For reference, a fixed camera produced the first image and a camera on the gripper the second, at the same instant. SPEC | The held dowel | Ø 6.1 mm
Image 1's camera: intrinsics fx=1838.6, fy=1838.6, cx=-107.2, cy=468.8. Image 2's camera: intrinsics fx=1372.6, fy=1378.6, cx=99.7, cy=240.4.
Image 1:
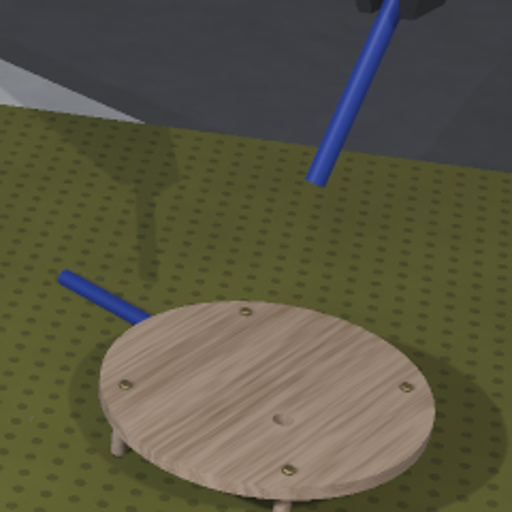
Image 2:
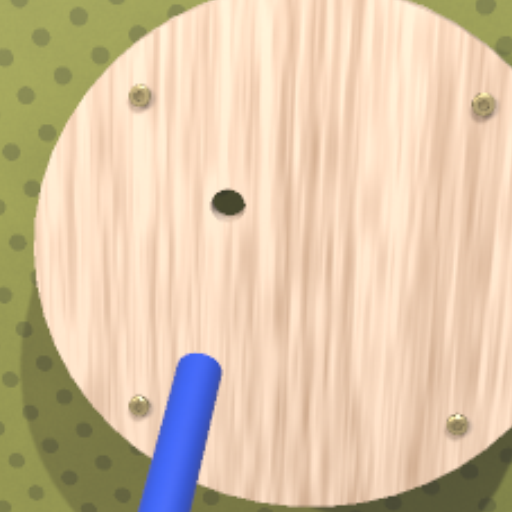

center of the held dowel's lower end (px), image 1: [315, 181]
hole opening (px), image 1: [283, 419]
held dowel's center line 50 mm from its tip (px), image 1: [390, 12]
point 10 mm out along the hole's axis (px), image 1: [287, 392]
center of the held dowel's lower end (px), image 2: [199, 369]
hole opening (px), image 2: [228, 206]
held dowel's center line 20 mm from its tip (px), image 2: [171, 481]
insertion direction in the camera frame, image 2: [0.15, -0.31, 0.94]
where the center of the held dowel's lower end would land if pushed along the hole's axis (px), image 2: [235, 196]
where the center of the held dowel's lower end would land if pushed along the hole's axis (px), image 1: [275, 420]

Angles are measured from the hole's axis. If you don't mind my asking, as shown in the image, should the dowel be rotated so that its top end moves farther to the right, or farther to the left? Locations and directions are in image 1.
Its top end should move 14° farther to the left.

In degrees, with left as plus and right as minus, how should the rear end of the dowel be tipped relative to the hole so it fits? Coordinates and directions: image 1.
+14°

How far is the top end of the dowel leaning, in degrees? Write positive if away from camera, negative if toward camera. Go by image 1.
+15°

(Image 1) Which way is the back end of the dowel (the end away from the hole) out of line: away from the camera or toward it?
Away from the camera

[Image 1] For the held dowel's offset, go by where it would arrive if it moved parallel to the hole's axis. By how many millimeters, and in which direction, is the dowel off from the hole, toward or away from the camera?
1 mm toward the camera

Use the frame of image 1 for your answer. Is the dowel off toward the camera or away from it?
toward

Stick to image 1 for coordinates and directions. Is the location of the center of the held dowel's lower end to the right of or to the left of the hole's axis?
left

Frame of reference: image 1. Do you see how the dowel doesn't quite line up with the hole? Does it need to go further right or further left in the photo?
It needs to go further right.
